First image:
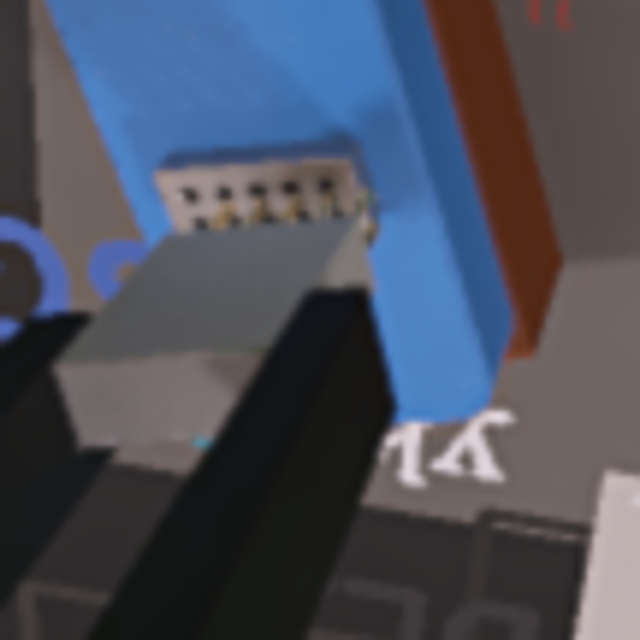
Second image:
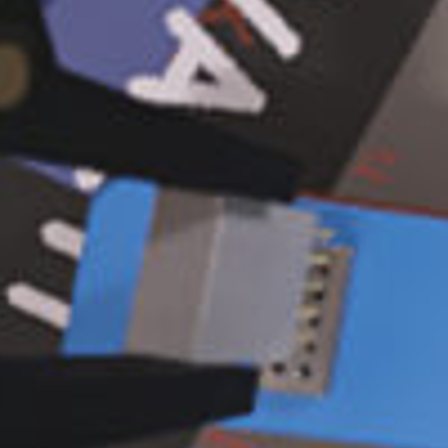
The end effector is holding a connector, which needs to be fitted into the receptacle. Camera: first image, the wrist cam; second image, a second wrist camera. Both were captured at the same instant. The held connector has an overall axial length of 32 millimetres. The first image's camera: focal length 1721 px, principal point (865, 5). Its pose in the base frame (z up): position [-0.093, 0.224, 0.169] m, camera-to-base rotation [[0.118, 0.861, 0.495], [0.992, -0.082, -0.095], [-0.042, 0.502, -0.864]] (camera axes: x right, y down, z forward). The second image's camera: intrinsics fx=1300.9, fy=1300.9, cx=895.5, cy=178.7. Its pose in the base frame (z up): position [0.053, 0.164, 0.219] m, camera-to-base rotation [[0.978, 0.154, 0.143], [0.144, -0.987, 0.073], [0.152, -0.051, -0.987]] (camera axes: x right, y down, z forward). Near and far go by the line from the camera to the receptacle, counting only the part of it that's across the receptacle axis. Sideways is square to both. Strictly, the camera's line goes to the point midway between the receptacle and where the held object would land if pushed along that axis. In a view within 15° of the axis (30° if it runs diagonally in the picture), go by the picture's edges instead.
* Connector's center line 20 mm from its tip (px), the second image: (228, 278)
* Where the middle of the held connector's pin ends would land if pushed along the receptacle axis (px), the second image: (309, 283)
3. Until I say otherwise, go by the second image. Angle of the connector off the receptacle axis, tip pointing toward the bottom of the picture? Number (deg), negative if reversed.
5
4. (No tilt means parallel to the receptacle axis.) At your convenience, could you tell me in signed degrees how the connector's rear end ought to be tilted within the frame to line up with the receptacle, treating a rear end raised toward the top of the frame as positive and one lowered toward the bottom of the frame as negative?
-5°
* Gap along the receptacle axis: 1.9 mm
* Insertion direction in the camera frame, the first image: [0.04, -0.50, 0.86]
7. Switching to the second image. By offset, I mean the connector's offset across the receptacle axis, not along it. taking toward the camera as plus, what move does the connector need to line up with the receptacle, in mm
-1.7 mm
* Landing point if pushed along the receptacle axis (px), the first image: (309, 205)
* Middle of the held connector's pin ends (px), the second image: (305, 284)
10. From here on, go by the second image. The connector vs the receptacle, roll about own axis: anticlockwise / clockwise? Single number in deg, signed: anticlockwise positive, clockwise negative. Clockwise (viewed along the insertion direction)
0
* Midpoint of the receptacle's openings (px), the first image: (261, 206)
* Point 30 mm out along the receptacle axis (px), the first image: (139, 418)
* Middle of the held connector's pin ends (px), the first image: (302, 217)
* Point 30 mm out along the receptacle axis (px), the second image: (219, 333)
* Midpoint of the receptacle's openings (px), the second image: (300, 318)
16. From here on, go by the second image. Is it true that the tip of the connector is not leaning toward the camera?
No
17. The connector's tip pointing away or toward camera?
toward
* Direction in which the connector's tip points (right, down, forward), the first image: [0.02, -0.35, 0.93]
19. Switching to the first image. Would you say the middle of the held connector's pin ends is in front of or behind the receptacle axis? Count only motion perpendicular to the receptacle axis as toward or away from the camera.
In front
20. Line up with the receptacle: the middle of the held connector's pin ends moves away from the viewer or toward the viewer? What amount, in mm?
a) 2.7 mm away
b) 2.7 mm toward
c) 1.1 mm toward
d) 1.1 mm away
a
